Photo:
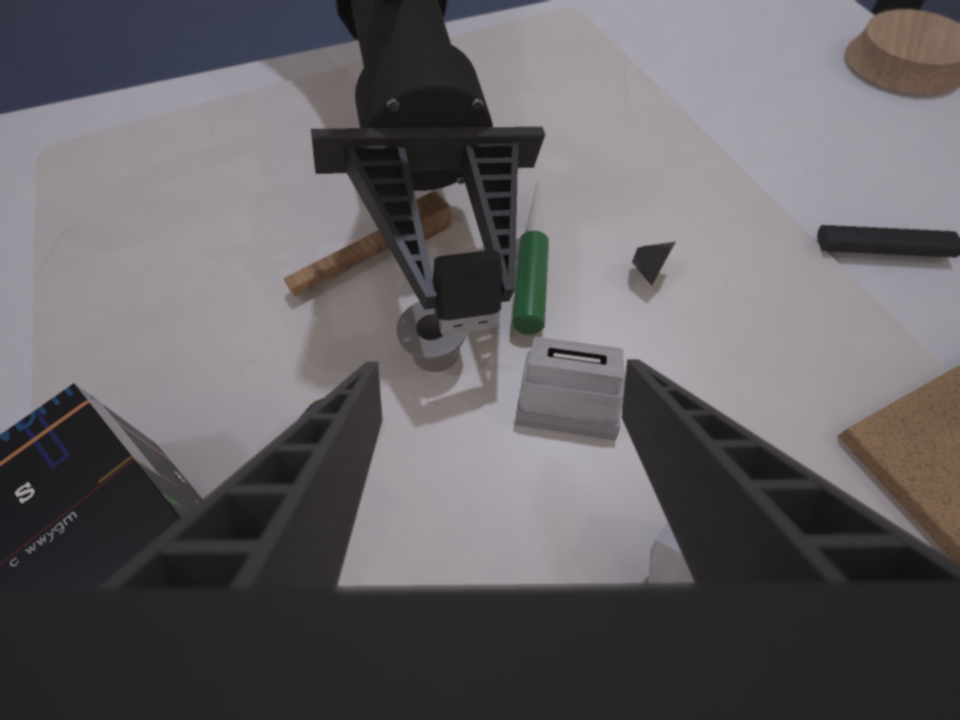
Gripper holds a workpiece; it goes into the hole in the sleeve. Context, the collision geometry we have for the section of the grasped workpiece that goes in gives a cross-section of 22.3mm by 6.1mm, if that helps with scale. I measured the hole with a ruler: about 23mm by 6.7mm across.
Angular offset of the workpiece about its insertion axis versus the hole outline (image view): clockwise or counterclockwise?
counterclockwise

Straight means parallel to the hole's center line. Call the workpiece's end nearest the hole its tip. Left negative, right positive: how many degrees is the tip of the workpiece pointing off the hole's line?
2°

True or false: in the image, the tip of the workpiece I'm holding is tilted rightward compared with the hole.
True

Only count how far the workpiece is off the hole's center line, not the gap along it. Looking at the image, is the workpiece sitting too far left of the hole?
Yes
